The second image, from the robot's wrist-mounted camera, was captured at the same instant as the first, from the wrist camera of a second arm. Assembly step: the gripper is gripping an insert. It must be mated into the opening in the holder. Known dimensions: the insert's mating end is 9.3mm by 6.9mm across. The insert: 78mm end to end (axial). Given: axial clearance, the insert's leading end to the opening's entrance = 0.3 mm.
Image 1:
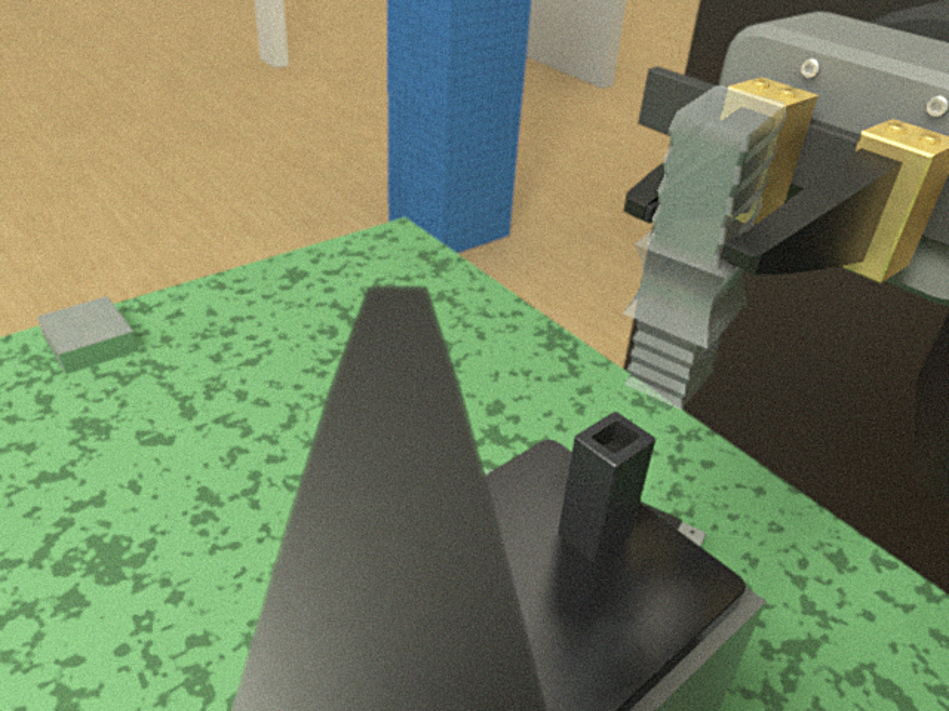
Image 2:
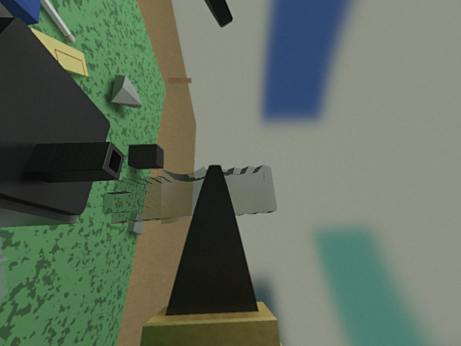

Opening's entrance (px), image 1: [615, 436]
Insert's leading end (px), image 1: [665, 397]
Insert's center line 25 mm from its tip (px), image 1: [682, 320]
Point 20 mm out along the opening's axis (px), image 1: [629, 373]
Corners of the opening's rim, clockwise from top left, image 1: [589, 437], [616, 420], [641, 436], [614, 454]
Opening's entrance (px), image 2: [115, 161]
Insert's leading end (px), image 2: [107, 203]
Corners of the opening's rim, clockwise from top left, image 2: [113, 148], [121, 156], [117, 173], [108, 166]
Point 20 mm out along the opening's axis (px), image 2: [154, 160]
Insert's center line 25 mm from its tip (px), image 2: [161, 199]
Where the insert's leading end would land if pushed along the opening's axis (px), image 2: [106, 203]
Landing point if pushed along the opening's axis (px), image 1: [664, 398]
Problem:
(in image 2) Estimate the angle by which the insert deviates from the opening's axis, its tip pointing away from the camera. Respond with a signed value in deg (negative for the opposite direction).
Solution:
-0.7
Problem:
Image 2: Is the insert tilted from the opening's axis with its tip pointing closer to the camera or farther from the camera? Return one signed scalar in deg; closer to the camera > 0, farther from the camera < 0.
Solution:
0.7
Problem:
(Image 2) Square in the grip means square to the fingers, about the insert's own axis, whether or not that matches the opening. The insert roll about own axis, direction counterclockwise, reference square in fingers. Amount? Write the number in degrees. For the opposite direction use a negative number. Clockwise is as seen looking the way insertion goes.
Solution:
11.3
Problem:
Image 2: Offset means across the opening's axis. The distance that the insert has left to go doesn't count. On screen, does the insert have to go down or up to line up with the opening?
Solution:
Up
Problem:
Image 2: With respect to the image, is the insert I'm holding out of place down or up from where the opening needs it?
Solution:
down
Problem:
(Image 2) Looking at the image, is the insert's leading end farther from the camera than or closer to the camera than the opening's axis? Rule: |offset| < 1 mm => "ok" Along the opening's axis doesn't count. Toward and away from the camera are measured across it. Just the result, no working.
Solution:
Closer
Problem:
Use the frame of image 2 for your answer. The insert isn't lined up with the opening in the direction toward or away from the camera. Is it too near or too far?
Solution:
Too near
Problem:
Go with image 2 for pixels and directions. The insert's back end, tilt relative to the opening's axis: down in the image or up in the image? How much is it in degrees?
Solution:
2.4° up
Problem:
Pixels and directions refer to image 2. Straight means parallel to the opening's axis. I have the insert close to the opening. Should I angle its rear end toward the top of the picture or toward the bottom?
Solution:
Bottom
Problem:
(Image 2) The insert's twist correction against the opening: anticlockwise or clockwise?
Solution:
The twist correction is clockwise.
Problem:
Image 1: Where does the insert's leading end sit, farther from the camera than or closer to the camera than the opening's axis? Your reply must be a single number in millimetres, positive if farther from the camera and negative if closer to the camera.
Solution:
20
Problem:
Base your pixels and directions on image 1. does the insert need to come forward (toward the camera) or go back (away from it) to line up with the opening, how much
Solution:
forward, 20 mm
